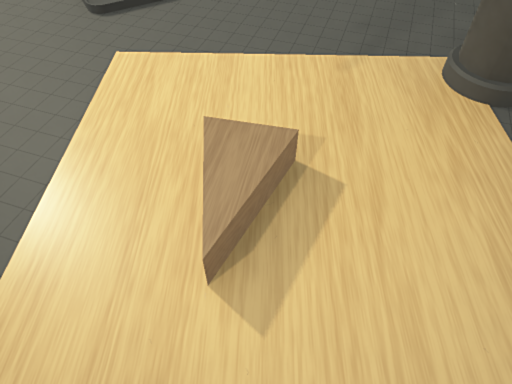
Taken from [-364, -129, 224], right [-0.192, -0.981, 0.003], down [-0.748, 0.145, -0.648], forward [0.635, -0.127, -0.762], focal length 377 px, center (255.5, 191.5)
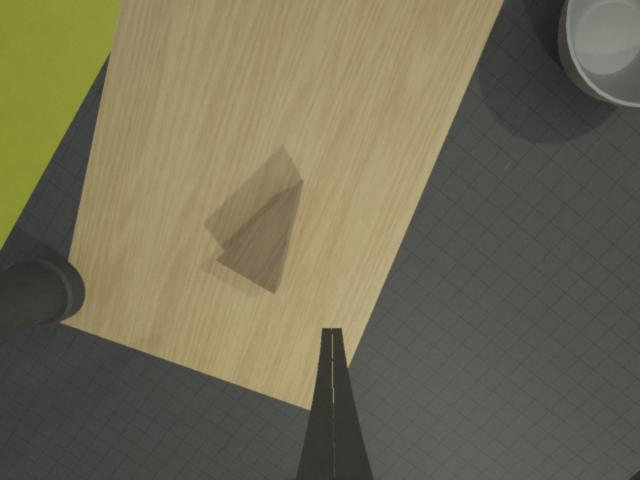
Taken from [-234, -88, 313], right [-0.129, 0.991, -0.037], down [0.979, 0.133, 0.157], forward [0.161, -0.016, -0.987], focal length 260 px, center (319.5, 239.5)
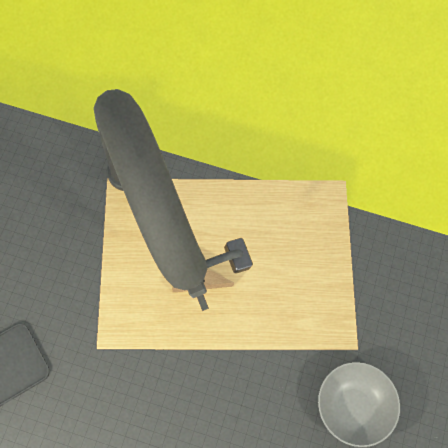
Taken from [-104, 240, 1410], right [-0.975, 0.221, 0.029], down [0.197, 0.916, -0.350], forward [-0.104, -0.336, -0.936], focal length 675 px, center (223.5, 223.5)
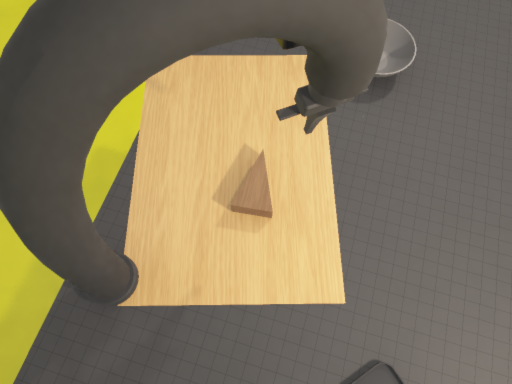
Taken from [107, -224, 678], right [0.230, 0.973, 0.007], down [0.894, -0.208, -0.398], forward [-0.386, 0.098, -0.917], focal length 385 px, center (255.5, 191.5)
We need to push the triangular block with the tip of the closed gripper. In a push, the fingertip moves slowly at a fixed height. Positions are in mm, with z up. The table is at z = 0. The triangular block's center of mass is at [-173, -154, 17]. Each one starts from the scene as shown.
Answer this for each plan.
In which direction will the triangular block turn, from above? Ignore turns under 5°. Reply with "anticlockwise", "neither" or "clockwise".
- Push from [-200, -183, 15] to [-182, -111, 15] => clockwise
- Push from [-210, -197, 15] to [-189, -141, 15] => clockwise
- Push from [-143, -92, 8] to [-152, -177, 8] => clockwise
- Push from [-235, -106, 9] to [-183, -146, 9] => anticlockwise
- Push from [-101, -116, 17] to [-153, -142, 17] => clockwise
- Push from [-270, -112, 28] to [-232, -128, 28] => neither
